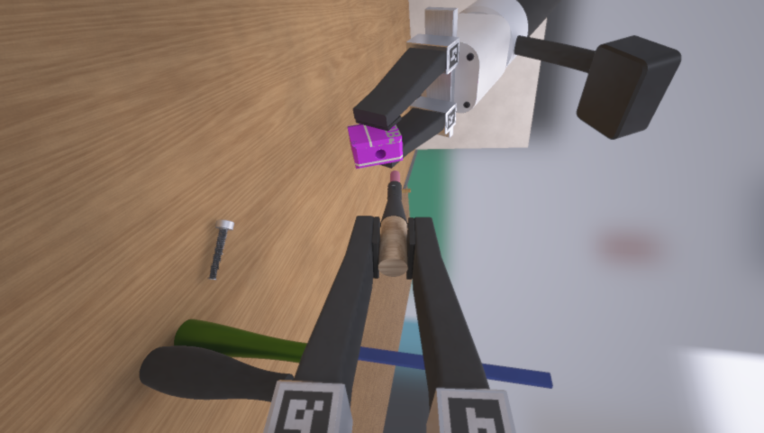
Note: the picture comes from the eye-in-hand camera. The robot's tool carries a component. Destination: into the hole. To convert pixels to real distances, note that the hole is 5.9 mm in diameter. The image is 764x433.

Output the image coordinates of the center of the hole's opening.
(380, 154)
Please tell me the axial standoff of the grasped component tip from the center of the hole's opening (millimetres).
9.5
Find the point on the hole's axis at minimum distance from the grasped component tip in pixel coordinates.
(384, 163)
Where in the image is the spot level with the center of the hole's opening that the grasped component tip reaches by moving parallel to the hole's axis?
(391, 164)
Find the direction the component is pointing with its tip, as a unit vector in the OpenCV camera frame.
[0.04, -0.67, 0.75]
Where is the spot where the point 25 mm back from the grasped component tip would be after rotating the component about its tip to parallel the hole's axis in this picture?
(406, 203)
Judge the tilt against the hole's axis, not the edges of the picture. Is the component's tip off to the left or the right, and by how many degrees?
The right, 13°
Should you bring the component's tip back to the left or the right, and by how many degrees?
The left, 13°
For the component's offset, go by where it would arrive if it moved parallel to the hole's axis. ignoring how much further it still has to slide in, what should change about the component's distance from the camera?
make it closer
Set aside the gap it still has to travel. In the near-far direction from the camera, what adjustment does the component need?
Move it nearer the camera.
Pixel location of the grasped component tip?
(395, 174)
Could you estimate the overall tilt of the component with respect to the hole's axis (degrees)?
14
